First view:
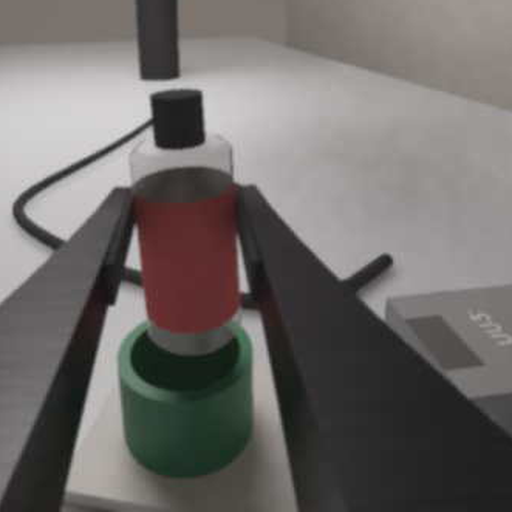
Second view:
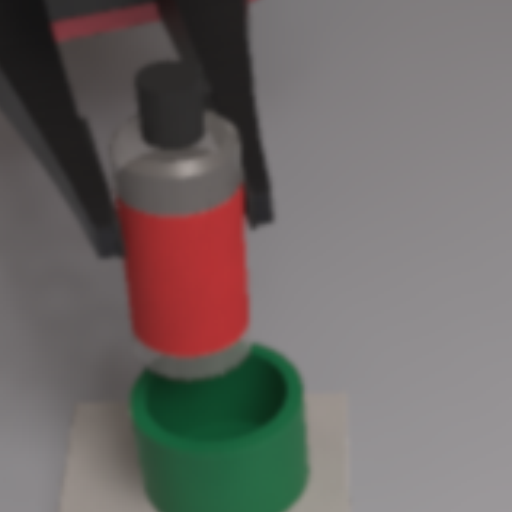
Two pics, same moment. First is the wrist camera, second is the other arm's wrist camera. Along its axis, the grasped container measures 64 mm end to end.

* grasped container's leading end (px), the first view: x=195, y=328
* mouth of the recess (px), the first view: x=185, y=349
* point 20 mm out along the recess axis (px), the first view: x=182, y=286
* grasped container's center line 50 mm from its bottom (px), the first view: x=180, y=150
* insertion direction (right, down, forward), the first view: [0.02, 0.96, 0.26]
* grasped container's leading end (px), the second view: x=193, y=348
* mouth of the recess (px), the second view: x=216, y=393
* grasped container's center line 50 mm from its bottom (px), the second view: x=174, y=142
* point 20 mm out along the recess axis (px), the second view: x=207, y=320
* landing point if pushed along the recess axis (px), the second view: x=198, y=384
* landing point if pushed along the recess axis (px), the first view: x=196, y=359
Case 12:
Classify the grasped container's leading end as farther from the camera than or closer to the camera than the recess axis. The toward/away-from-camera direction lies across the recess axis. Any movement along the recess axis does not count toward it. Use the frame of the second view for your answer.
farther
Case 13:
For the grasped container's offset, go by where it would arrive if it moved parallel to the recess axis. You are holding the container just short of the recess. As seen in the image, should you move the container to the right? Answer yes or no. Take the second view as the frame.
Yes
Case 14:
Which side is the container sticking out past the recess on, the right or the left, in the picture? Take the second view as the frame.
left
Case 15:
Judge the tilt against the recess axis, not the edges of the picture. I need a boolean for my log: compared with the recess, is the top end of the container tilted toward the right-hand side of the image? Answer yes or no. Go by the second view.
yes
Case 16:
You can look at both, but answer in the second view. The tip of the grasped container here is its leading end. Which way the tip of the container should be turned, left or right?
It should be turned to the right.
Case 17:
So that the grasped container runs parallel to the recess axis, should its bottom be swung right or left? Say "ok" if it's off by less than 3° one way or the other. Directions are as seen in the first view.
ok
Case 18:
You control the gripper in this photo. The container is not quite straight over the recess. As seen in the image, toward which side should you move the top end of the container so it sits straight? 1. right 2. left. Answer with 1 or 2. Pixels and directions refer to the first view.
1
